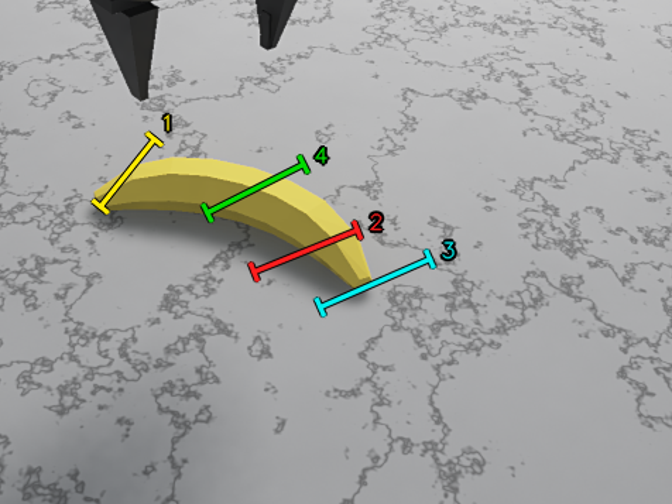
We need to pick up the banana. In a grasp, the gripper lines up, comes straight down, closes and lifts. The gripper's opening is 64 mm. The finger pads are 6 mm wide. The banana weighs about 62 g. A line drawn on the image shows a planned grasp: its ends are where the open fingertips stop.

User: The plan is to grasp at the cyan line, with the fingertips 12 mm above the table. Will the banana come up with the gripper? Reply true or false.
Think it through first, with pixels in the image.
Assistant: Open fingertips: [320, 307] and [429, 259]
Way in: clear.
Between the pads: nothing. They close 10 mm to the side of it.
Answer: false
